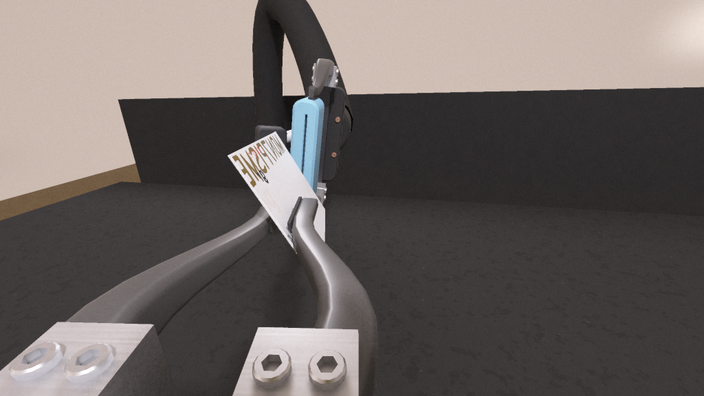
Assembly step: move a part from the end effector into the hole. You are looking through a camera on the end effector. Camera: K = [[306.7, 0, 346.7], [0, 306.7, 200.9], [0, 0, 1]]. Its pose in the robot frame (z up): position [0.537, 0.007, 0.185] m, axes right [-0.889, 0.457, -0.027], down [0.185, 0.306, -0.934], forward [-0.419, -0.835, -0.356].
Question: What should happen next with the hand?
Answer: Tilt the part's tail end 5.2° left and 4.2° down in the image, pivoting on its tip. Twist it 36.6° clockwise, as seen from its tail end. Shift the part 2 mm left and 3 mm up in the image. Then guide it straight in.
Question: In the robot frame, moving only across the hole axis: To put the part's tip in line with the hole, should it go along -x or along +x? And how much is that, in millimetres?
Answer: +x, 2 mm
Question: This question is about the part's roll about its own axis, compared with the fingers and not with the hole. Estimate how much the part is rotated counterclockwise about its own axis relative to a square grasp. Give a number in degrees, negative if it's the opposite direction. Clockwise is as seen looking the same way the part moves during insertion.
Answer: 30.1
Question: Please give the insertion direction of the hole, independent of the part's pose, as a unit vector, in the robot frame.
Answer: [-0.48, -0.88, 0.01]
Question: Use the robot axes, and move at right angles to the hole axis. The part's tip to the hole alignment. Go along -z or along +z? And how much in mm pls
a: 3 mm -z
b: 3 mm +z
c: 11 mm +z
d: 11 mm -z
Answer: b
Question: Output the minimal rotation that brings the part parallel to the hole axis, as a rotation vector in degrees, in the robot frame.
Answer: [-4, 2, -5]
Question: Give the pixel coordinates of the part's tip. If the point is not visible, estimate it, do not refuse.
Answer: (300, 172)
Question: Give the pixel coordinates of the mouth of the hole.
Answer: (303, 157)
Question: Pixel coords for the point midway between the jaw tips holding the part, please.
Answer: (292, 200)
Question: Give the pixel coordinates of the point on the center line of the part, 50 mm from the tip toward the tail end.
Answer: (291, 196)
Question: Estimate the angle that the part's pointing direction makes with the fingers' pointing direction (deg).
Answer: 8.5°
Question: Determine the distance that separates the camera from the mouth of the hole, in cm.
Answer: 20.4 cm
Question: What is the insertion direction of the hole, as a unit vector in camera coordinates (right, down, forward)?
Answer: [0.03, -0.37, 0.93]
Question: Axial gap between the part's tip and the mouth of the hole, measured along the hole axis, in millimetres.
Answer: 22 mm
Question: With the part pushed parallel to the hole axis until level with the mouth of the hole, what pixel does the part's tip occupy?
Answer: (306, 162)
